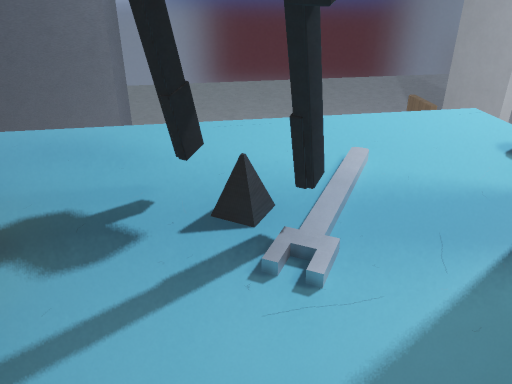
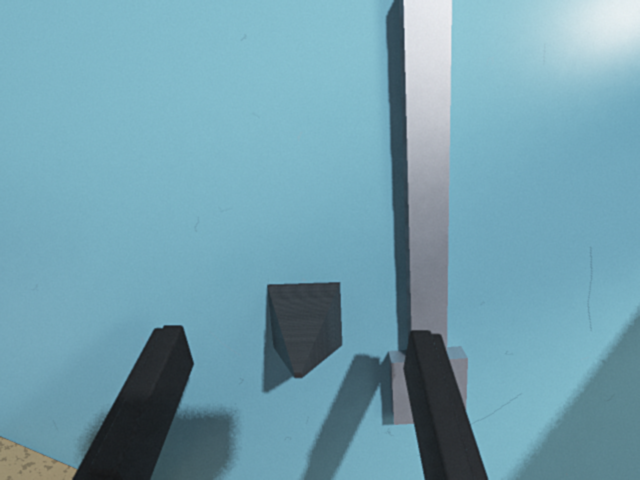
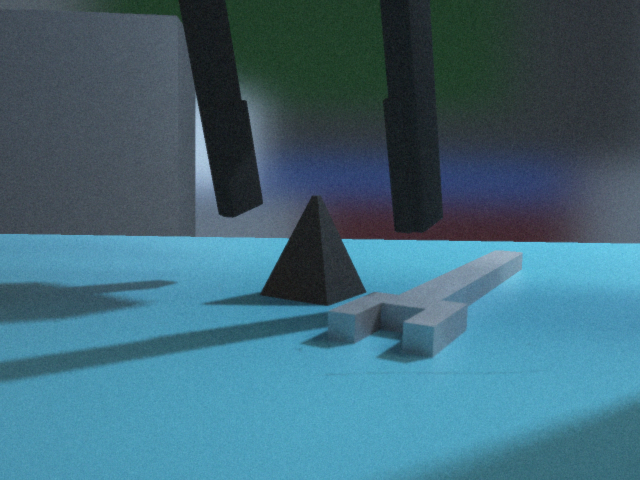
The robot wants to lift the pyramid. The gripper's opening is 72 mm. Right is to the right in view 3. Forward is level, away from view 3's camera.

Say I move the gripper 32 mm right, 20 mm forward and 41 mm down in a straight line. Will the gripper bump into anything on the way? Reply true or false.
true
